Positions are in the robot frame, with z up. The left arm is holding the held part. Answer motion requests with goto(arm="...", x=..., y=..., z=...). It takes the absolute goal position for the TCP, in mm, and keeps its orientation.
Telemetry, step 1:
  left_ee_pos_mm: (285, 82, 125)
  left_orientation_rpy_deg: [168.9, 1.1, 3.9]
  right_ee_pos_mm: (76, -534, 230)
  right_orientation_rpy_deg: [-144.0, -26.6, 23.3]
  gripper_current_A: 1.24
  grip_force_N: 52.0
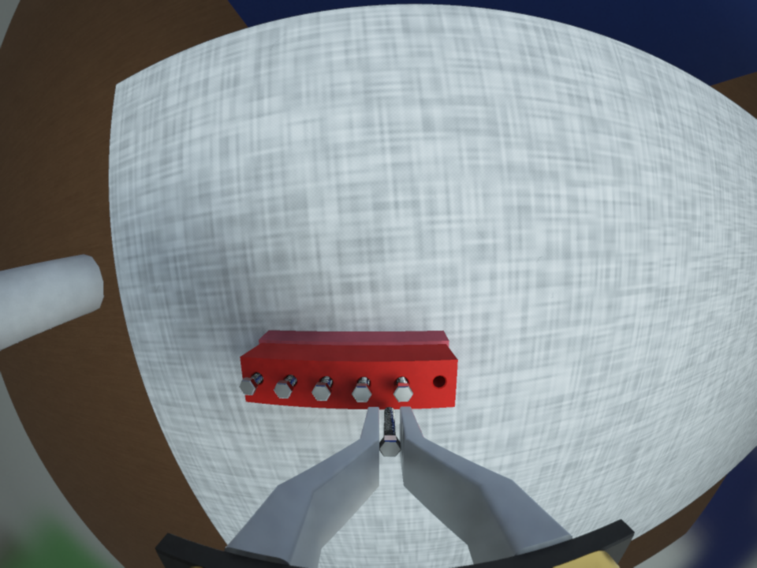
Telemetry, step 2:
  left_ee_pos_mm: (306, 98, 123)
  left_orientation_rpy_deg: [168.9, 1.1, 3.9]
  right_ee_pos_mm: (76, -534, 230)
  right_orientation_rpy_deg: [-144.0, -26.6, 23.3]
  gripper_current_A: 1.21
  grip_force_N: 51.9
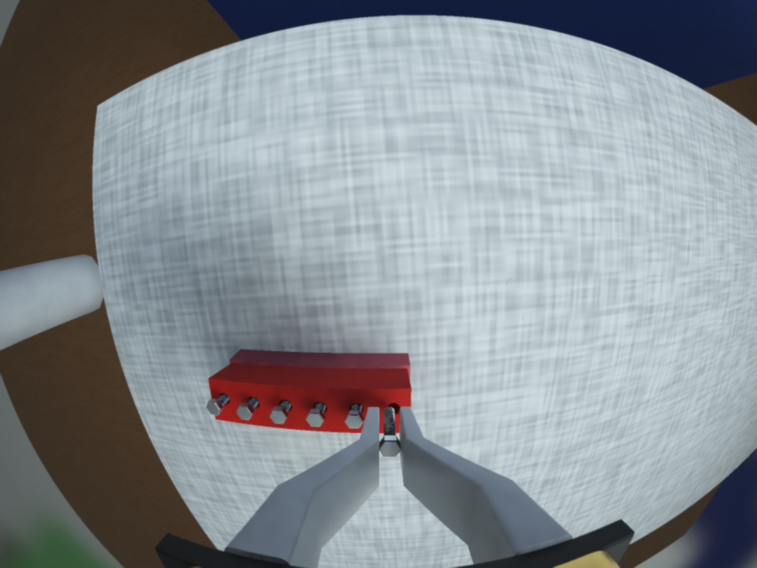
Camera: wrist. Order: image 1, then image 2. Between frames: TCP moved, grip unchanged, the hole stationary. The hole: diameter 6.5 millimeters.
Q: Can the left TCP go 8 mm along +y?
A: goto(arm="left", x=306, y=106, z=123)
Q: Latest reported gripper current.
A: 1.21 A
